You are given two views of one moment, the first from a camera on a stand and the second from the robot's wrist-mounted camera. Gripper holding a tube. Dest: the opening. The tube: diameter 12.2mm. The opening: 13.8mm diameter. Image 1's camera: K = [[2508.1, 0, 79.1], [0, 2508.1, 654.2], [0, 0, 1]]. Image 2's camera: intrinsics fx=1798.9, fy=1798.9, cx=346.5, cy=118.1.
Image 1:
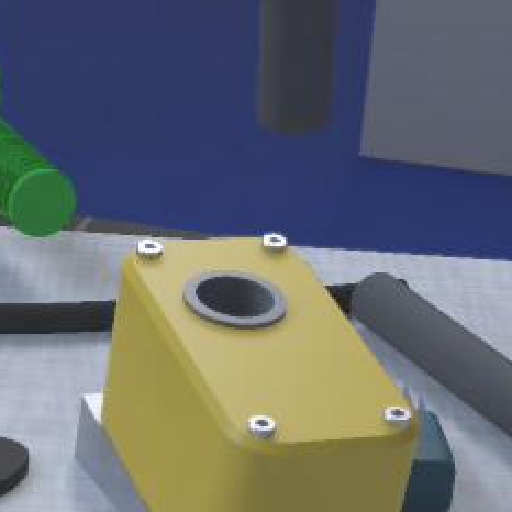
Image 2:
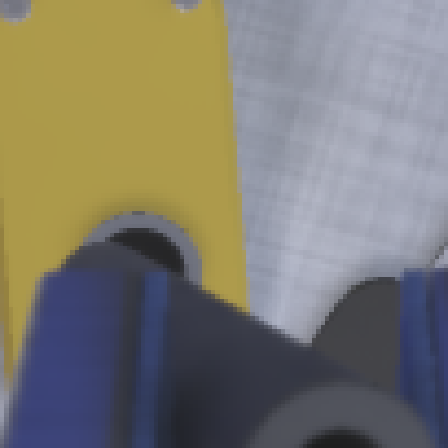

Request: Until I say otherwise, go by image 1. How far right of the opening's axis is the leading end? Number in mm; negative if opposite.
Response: 4.3

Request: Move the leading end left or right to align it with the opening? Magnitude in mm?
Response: Left, 4.3 mm
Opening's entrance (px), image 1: (235, 296)
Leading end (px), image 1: (294, 116)
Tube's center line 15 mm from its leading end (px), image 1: (298, 31)
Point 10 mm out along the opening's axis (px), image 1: (244, 245)
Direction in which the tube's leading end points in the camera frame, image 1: [0.01, 0.76, 0.65]
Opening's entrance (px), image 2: (138, 277)
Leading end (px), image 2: (103, 291)
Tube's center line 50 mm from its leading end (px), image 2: (163, 341)
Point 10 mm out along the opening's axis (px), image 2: (137, 284)
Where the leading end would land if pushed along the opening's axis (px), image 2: (109, 265)
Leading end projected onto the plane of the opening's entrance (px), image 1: (259, 301)

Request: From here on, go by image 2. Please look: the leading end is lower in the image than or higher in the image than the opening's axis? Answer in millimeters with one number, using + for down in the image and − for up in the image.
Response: -1.6

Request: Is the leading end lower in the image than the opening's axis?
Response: No

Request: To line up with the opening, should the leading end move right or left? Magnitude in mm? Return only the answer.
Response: Right, 4.0 mm

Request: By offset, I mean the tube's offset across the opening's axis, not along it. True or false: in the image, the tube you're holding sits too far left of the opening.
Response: True
